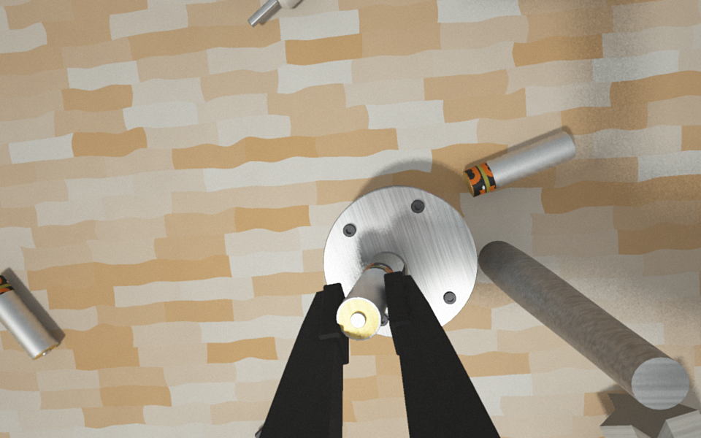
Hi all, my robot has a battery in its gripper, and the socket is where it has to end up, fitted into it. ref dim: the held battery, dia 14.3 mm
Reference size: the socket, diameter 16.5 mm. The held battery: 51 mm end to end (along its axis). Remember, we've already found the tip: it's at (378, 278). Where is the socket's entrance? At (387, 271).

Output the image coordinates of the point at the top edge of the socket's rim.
(387, 253)
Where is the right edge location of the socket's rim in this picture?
(405, 272)
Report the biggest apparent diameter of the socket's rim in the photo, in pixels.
37
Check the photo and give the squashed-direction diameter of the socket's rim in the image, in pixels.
36
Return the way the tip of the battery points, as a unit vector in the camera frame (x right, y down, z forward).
[0.19, -0.12, 0.97]
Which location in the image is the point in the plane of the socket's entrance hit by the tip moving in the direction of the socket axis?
(379, 273)
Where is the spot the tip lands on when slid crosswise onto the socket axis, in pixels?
(386, 276)
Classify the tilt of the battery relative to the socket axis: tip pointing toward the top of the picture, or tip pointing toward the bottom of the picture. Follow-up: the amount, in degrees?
1 degree up
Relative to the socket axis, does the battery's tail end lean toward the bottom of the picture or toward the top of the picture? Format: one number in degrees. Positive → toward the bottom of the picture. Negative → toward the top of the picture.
1
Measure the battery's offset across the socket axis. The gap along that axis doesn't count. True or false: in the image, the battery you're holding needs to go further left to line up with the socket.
False
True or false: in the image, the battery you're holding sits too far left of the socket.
True
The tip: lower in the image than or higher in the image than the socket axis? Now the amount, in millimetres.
0.9 mm lower
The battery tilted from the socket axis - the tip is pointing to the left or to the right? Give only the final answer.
Right
